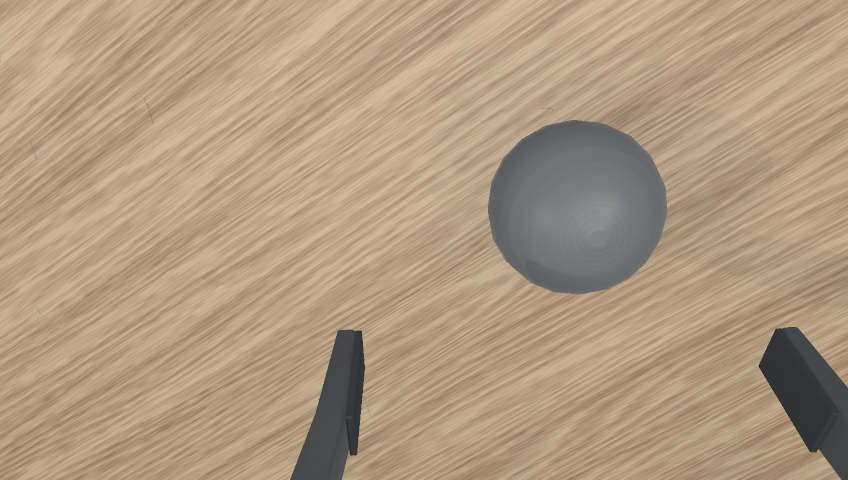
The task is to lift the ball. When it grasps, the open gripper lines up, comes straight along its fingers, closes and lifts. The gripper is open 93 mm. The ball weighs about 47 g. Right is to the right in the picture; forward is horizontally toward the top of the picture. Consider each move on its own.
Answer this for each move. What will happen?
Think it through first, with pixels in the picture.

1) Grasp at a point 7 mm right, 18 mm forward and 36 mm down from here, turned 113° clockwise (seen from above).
Open fingertips: (493, 356) and (654, 59)
Their height above the table: 48 mm
Way in: clear.
The fingers overlap it by 3 mm from their tips.
They meet a corner or a slope.
That's too steep for friction to hold.
Answer: It slips out of the fingers as they lift.

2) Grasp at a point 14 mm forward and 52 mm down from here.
Open fingertips: (376, 218) and (683, 217)
Their height above the table: 32 mm
Way in: clear.
The fingers overlap it by 21 mm from their tips.
Width at the pads: 51 mm
Once gripped, the pads press on it about 10° from head-on.
Weight: about 47 g
Center of mass: (574, 207)
The pads can hold that.
Answer: It's held firmly, and lifts cleanly.

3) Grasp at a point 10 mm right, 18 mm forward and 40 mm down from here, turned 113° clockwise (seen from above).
Open fingertips: (503, 349) and (661, 59)
Their height above the table: 44 mm
Way in: clear.
The fingers overlap it by 8 mm from their tips.
They meet a corner or a slope.
That's too steep for friction to hold.
Answer: It slips out of the fingers as they lift.

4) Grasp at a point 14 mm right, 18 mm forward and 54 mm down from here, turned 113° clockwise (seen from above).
Open fingertips: (508, 326) and (654, 55)
Their height above the table: 30 mm
Way in: clear.
The fingers overlap it by 23 mm from their tips.
Width at the pads: 51 mm
Once gripped, the pads press on it about 10° from head-on.
Weight: about 47 g
Center of mass: (574, 207)
The pads can hold that.
Answer: It's held firmly, and lifts cleanly.

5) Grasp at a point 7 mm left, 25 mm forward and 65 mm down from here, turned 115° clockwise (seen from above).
Open fingertips: (439, 290) and (576, 28)
Their height above the table: 19 mm
Way in: clear.
The fingers overlap it by 20 mm from their tips.
They meet a corner or a slope.
That's too steep for friction to hold.
Answer: It slips out as the fingers close.
